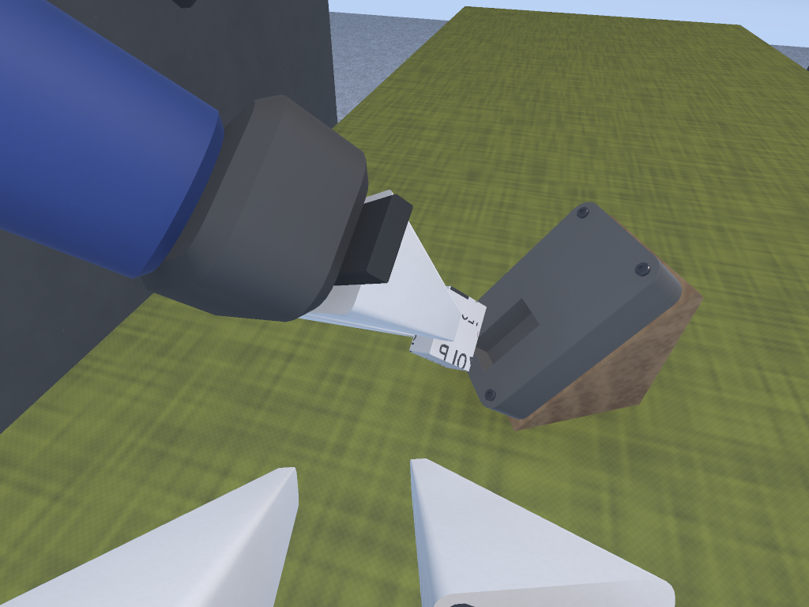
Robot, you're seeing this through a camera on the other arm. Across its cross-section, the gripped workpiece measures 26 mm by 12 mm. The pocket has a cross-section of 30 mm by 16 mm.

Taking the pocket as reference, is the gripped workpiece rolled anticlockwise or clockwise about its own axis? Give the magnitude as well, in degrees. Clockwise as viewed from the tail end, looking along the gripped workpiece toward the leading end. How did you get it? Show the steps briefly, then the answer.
Across its leading end, its midline runs from (458, 369) to (475, 307)
Matched to the pocket, that would run from (444, 358) to (490, 316)
So it's rolled about 44° anticlockwise
So: 44° anticlockwise
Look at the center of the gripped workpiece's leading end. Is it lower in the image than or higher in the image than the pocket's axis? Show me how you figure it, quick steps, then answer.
Leading end at (467, 337), pocket at (503, 334)
Gap along the axis ≈ 15.9 mm
Pushed straight in, it lands at (492, 350)
Its miss has a component of 19.0 px toward the bottom of the picture
Scale that way ≈ 2.44 px/mm
Offset = 19.0 / 2.44 = 7.8 mm
So: lower
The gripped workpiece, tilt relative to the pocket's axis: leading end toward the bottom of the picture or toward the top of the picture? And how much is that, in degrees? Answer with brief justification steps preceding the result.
Leading end at (467, 337)
10 mm back along its center line: (449, 329)
If it were straight, that would be at (449, 329)
The difference has a component of 0.0 px toward the top of the picture
At about 2.64 px/mm, that's 0.0 / 2.64 = 0.0 mm
Its tail end leans asin(0.0 / 10) = 0° that way
So: 0°
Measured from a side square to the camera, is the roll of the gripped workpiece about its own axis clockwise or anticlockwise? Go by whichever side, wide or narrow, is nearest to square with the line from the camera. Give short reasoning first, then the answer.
Across its leading end, its midline runs from (458, 369) to (475, 307)
Square to the camera, that would run from (452, 367) to (482, 308)
So it's rolled about 16° anticlockwise
So: anticlockwise
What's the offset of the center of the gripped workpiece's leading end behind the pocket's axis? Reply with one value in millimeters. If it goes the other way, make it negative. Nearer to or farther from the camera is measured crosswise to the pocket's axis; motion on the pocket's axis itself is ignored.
+1.3
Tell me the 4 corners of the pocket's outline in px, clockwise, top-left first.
(470, 344), (521, 297), (539, 324), (484, 372)
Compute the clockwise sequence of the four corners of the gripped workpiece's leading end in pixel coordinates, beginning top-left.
(464, 306), (487, 307), (469, 371), (447, 367)
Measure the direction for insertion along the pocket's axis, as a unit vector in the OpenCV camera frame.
[0.73, 0.37, 0.57]
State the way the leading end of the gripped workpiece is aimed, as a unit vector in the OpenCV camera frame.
[0.73, 0.37, 0.57]
